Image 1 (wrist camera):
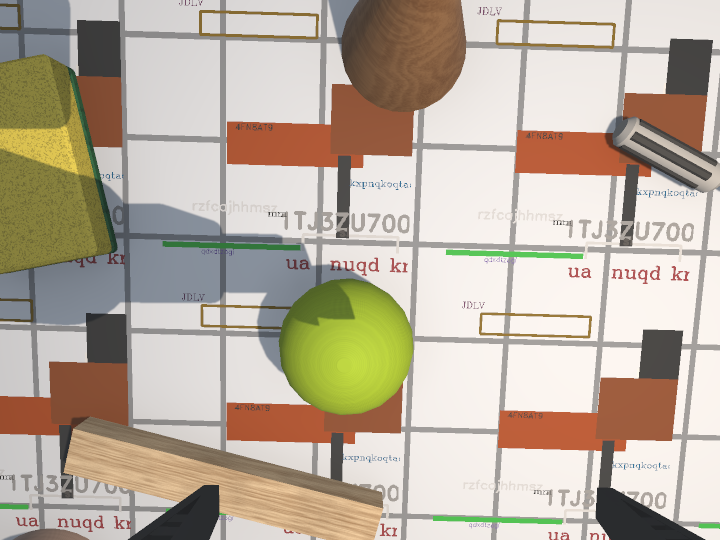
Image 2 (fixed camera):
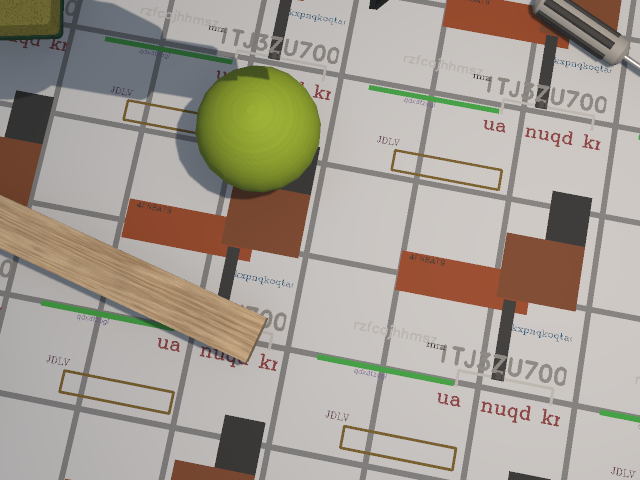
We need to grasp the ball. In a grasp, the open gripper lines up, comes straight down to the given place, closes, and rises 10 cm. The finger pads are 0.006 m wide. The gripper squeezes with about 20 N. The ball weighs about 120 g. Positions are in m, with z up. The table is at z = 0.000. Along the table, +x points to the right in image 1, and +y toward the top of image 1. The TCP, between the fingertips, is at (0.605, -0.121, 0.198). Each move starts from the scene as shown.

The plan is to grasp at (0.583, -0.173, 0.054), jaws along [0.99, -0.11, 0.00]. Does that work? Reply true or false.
false

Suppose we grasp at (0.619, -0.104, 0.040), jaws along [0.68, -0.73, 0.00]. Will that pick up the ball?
No.

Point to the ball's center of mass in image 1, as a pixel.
(346, 344)

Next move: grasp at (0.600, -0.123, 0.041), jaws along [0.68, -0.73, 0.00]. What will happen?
It's held firmly, and lifts cleanly.

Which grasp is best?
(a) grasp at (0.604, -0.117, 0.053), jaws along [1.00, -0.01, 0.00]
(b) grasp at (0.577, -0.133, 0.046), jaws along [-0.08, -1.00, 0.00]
(b)

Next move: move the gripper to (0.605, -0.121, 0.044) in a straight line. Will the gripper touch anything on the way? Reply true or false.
true

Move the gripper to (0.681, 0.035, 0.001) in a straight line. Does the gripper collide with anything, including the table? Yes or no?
Yes

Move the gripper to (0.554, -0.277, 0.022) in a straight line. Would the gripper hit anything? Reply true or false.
false
